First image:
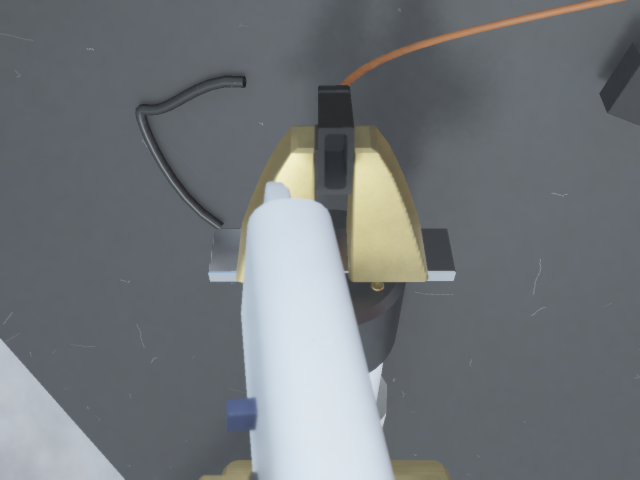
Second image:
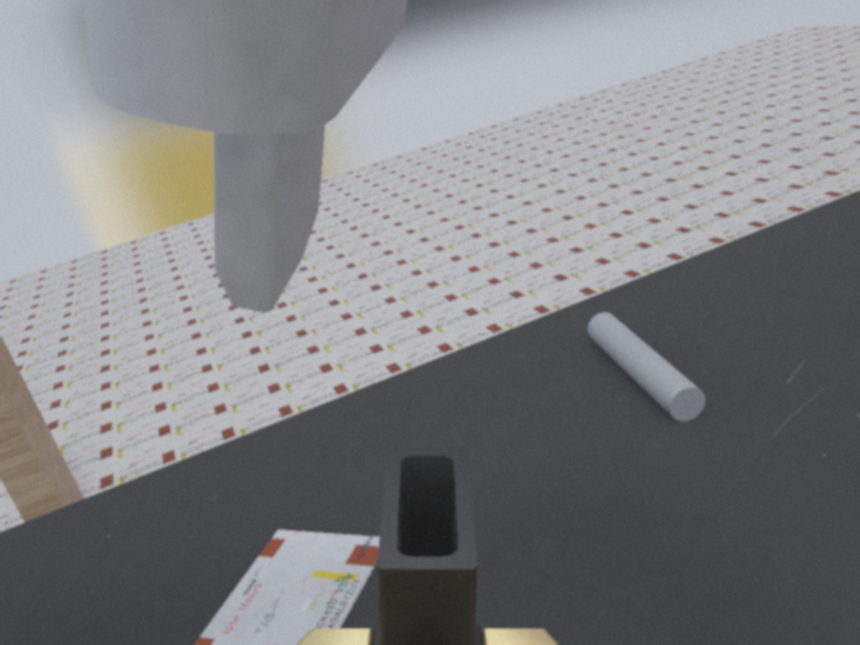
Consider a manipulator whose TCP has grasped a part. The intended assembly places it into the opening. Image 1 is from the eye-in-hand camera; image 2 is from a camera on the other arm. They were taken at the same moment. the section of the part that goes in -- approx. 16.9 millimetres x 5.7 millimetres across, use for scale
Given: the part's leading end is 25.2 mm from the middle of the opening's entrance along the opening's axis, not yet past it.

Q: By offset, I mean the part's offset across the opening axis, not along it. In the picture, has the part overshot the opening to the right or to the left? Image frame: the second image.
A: It has overshot to the left.
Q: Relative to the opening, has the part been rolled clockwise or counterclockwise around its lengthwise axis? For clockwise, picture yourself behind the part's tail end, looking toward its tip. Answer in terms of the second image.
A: Clockwise
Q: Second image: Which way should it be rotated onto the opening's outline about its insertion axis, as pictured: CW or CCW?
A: CCW
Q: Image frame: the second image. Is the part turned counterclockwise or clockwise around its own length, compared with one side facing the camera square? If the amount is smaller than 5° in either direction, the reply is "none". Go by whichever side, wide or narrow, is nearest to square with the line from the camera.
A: Clockwise
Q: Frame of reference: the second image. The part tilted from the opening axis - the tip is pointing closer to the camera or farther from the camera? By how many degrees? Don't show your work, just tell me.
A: 10° farther
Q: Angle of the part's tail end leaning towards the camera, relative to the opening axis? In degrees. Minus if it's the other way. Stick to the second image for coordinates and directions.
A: 10
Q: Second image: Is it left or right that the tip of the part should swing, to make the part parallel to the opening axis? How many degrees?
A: 8° right
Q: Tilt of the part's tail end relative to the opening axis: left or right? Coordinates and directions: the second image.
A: Right
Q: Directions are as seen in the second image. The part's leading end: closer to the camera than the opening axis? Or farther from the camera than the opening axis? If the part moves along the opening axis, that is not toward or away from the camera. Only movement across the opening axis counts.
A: Farther
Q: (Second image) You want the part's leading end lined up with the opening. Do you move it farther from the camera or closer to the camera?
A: Closer
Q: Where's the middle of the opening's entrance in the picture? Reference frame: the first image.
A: [335, 162]
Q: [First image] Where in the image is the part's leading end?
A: [272, 201]
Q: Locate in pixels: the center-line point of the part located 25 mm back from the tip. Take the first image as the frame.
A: [284, 278]
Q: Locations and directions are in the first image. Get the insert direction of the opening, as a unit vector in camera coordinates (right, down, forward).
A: [0.00, -0.60, 0.80]
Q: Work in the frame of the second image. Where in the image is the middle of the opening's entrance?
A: [427, 501]
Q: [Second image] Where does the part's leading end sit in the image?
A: [268, 278]
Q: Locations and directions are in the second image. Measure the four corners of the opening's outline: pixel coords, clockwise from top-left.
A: [401, 455], [453, 455], [459, 556], [395, 556]
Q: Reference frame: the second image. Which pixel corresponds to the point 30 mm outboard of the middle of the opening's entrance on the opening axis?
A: [427, 243]
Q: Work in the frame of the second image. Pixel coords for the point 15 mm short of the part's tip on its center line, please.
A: [275, 136]
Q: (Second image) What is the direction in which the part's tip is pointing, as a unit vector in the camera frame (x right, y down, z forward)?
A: [-0.15, 0.82, 0.56]
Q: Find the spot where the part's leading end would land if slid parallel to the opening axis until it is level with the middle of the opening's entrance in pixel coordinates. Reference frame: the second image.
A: [288, 482]
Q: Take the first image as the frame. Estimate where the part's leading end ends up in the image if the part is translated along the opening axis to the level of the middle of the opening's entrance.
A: [278, 151]
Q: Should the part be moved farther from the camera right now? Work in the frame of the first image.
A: Yes
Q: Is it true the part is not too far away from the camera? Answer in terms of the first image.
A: Yes
